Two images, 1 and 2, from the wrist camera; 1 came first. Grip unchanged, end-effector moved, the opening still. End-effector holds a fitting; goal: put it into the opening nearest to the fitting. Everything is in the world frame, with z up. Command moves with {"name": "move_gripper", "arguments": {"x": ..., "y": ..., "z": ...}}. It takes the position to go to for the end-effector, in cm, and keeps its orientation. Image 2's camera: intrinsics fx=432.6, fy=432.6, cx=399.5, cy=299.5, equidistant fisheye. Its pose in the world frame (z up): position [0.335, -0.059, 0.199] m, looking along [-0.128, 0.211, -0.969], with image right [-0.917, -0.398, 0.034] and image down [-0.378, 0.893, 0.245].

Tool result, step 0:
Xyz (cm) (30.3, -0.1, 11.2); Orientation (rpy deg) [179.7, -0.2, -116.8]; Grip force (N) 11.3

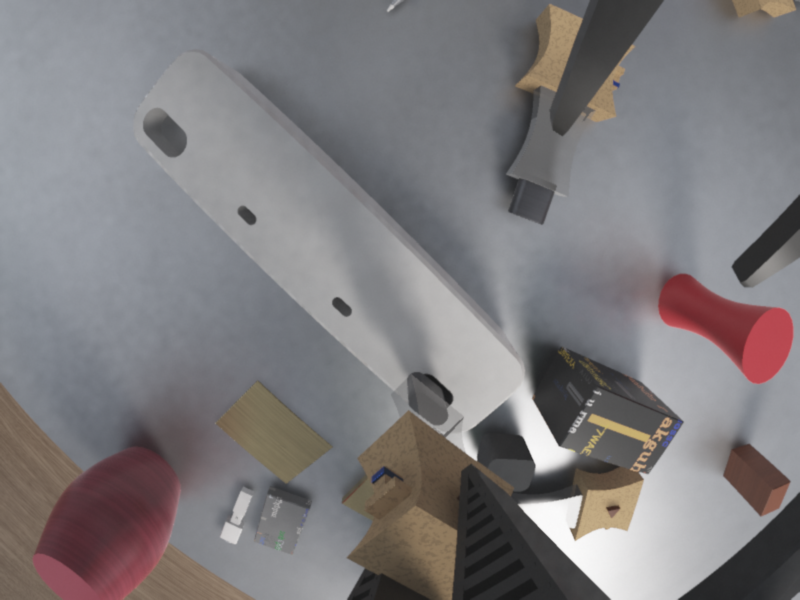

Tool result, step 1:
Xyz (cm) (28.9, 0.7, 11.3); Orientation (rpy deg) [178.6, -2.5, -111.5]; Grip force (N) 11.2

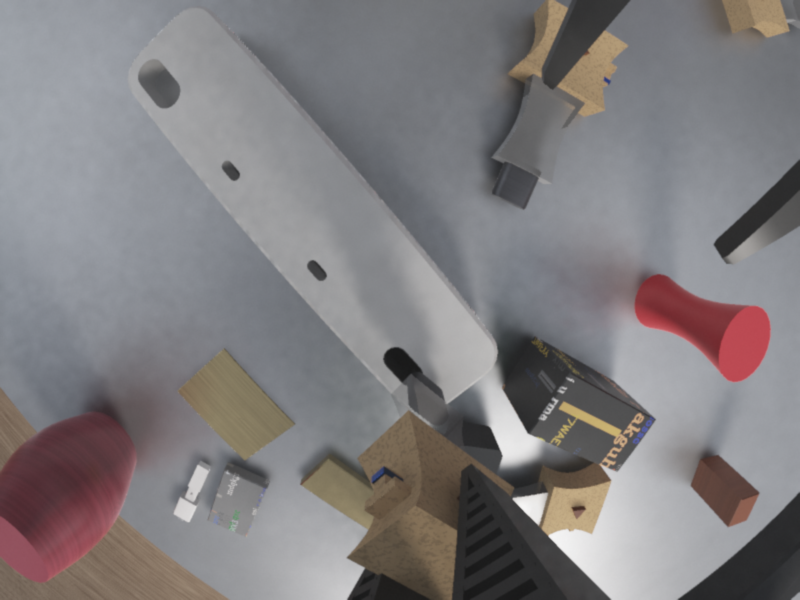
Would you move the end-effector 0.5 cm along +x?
{"name": "move_gripper", "arguments": {"x": 29.4, "y": 0.7, "z": 11.3}}
